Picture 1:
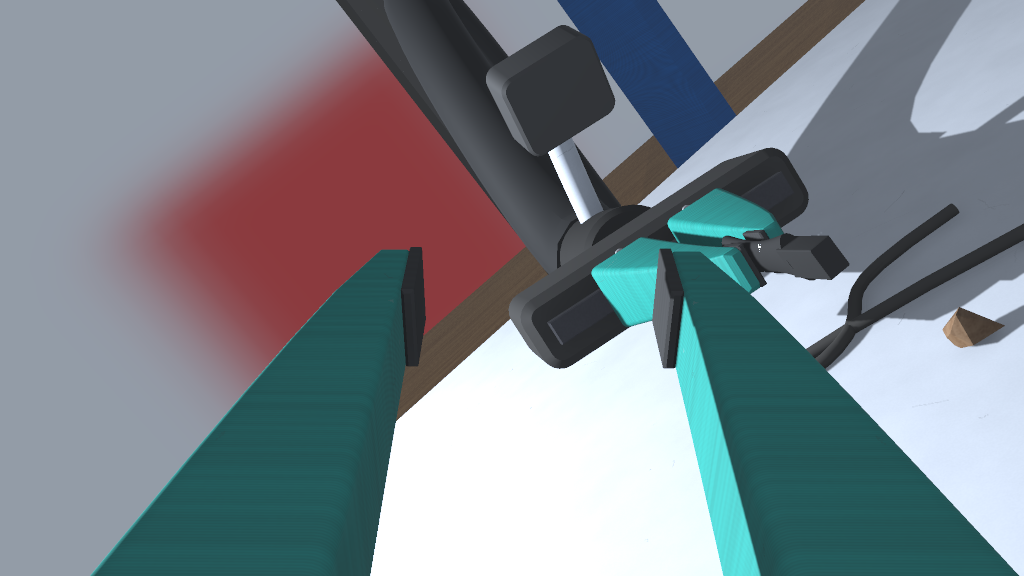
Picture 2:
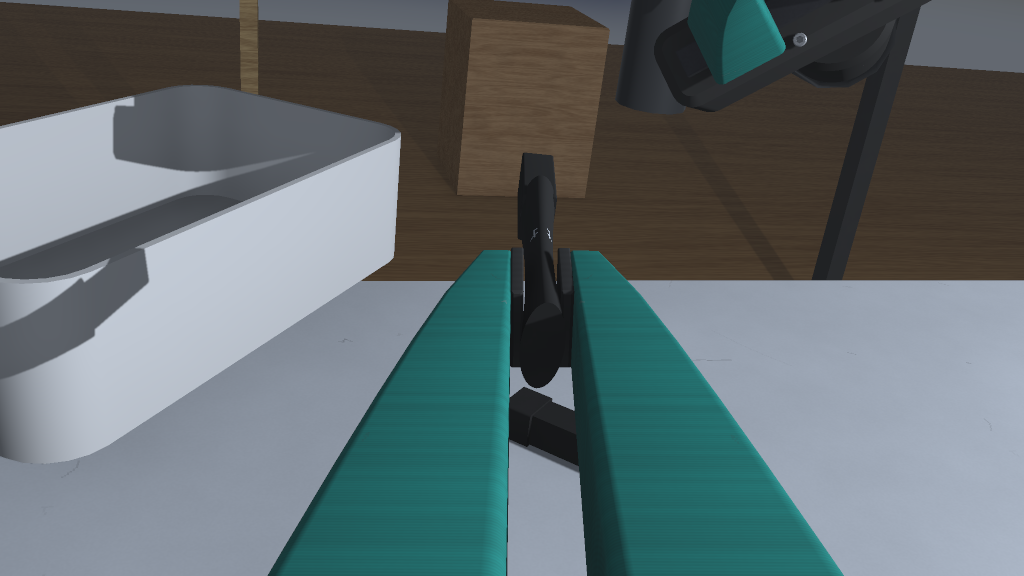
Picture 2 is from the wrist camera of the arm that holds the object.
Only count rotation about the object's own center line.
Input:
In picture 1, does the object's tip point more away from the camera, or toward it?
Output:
toward
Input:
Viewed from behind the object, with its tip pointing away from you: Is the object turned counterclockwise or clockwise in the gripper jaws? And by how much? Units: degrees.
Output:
clockwise, 6.0 degrees
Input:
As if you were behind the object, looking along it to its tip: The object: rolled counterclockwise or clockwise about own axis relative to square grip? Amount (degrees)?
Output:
clockwise, 6.0 degrees
